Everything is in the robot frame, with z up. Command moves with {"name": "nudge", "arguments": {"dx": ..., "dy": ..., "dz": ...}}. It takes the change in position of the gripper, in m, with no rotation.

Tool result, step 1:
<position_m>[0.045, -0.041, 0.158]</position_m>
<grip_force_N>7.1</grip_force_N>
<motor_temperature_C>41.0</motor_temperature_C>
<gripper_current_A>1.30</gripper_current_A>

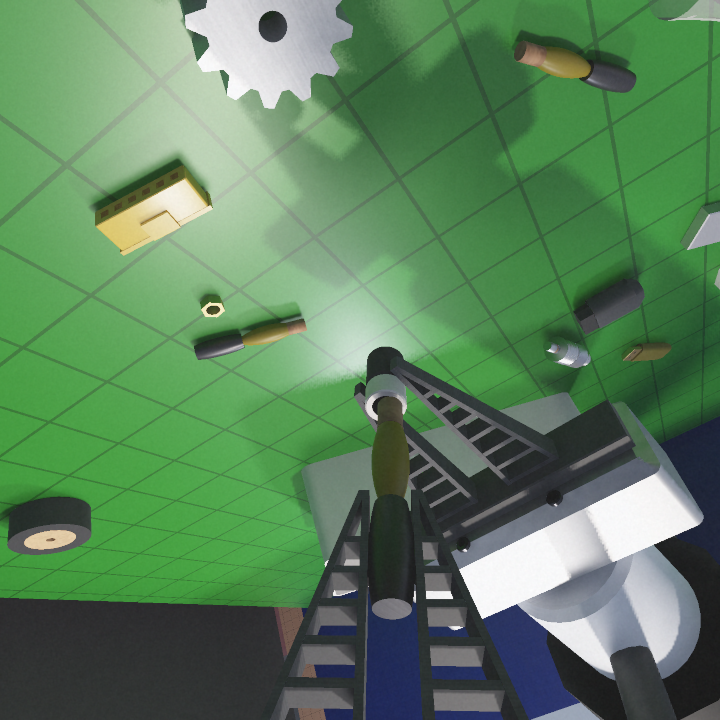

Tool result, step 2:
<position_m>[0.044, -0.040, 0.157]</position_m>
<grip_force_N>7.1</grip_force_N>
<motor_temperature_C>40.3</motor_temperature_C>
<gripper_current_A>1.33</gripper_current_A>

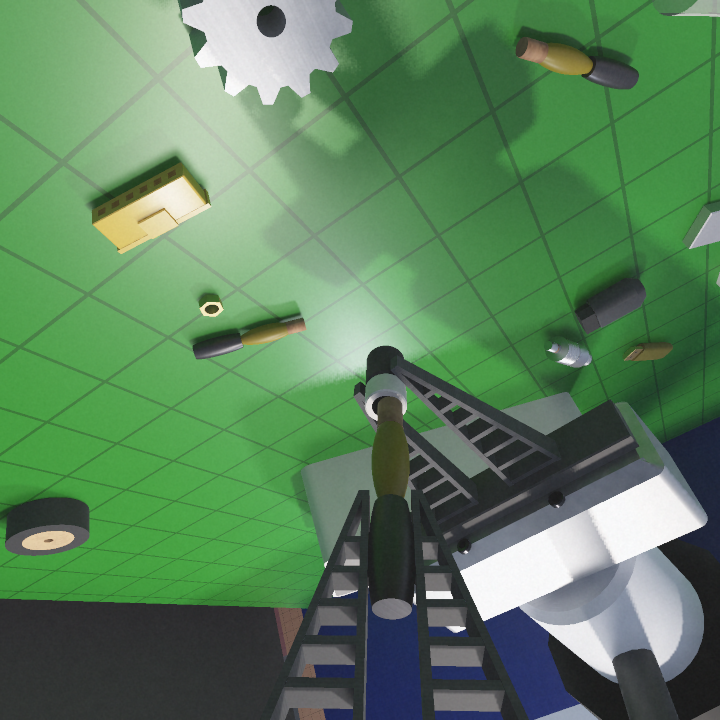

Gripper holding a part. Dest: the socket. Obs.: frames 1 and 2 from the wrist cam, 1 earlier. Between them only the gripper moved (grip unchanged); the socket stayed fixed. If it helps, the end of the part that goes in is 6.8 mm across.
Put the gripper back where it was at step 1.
{"name": "nudge", "arguments": {"dx": 0.001, "dy": -0.001, "dz": 0.001}}
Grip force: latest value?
7.1 N
